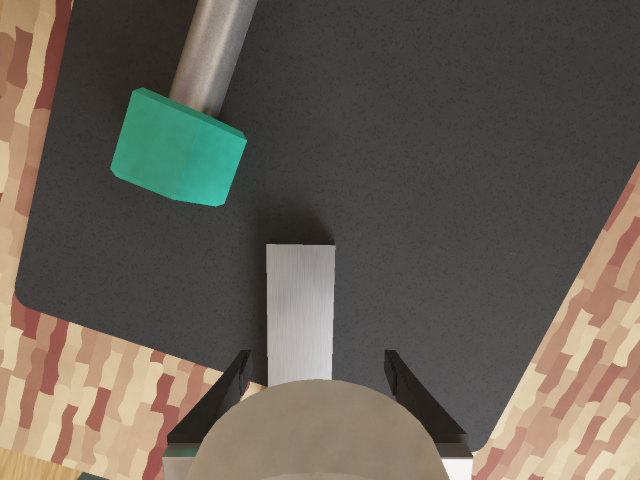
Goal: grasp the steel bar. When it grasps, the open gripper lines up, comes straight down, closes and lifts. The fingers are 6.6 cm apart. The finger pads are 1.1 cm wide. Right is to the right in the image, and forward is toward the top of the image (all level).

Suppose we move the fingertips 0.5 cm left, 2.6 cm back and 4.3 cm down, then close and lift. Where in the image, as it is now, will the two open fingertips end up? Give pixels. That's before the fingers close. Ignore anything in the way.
(259, 359) and (361, 359)

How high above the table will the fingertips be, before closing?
0.7 cm

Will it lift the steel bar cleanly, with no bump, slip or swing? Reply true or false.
true
